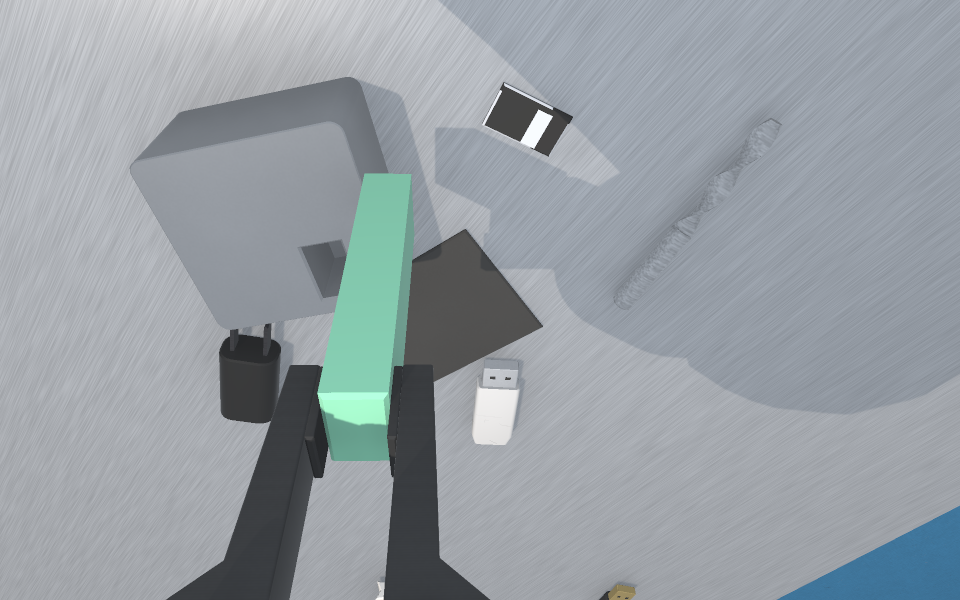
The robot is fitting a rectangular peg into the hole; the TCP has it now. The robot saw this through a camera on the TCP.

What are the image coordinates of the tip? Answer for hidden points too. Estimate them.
(390, 203)
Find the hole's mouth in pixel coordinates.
(331, 271)
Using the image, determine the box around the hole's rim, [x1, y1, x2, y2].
[300, 241, 360, 299]
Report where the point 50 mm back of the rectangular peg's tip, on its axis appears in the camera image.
(373, 326)
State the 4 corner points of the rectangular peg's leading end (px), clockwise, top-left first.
(368, 174), (408, 175), (411, 230), (373, 230)
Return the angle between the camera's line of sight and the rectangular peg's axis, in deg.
33°
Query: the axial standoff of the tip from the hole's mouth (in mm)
8.2 mm
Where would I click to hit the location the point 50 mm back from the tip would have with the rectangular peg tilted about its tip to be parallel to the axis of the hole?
(369, 317)
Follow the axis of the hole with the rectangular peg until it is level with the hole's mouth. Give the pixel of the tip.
(393, 189)
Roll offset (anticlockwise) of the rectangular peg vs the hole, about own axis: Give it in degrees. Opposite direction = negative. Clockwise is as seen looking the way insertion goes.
-13
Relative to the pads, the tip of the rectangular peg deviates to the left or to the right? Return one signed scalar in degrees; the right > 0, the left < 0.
0
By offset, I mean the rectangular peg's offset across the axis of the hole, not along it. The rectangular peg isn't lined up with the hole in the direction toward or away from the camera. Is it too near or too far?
Too near
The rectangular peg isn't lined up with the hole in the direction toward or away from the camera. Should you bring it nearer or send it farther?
Farther
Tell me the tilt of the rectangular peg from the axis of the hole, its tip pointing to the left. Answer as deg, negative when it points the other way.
+1
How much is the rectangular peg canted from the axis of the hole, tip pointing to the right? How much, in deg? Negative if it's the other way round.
-1
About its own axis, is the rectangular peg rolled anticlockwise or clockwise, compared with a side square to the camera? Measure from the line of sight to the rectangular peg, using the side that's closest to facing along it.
anticlockwise
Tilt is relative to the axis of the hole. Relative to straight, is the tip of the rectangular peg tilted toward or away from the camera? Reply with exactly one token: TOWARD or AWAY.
TOWARD
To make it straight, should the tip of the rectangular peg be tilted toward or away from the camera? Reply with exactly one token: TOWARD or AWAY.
AWAY
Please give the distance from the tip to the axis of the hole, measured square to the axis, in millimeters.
35.7 mm
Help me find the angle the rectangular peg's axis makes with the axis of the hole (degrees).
3°
